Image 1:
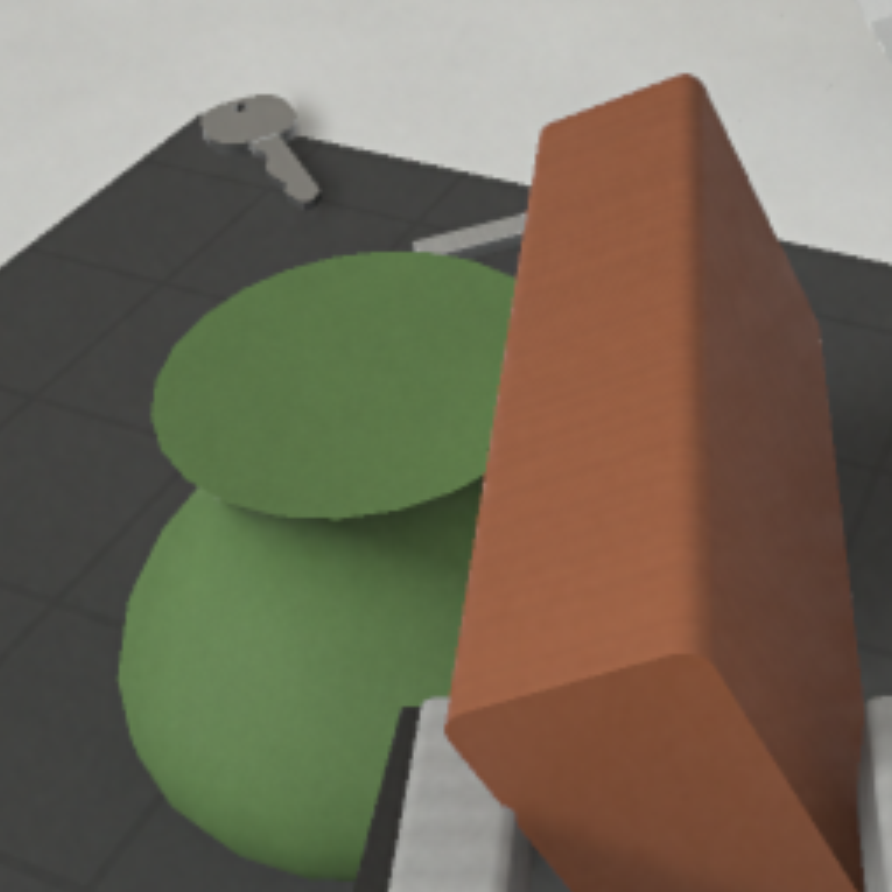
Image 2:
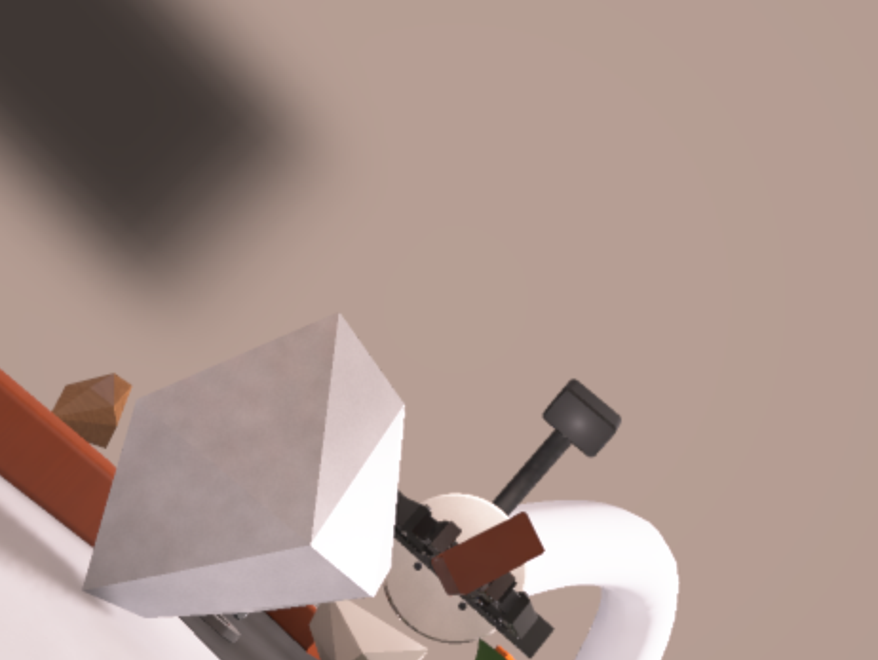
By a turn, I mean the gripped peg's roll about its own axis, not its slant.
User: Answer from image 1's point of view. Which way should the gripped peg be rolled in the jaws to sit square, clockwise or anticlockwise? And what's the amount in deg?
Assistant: 23 degrees clockwise
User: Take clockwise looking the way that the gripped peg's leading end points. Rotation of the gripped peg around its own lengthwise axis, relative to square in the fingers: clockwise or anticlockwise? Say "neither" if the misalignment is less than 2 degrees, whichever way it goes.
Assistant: anticlockwise
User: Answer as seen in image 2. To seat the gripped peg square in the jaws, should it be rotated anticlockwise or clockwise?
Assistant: anticlockwise
